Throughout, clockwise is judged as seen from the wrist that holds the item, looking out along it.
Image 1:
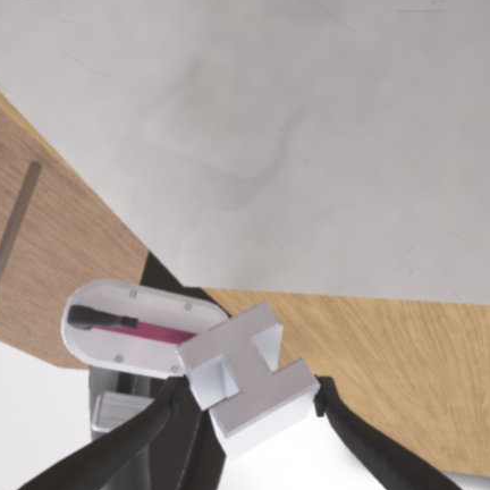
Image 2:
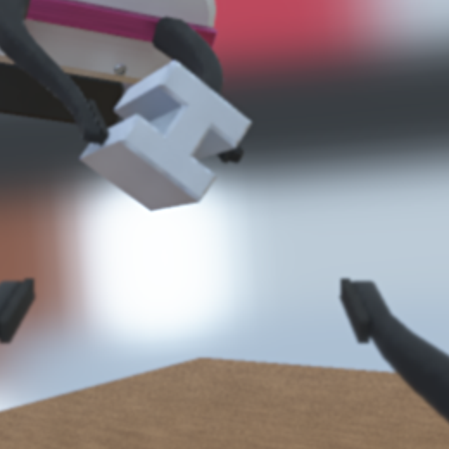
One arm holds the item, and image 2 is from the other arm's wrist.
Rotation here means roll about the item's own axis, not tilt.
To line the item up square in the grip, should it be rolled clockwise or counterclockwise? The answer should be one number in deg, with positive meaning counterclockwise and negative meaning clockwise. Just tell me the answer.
-30

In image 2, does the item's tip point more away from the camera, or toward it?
Toward

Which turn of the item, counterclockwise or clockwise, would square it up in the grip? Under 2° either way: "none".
Clockwise
